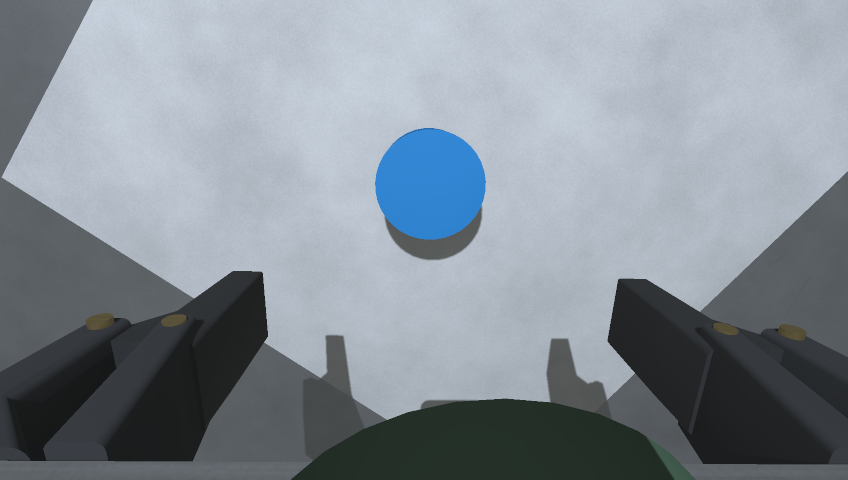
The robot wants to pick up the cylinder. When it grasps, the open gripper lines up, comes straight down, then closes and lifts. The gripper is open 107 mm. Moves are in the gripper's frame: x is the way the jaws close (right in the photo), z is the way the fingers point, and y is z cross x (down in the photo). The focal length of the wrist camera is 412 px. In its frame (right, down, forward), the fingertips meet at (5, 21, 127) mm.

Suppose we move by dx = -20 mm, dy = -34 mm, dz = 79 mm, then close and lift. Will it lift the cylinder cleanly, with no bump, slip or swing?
Yes
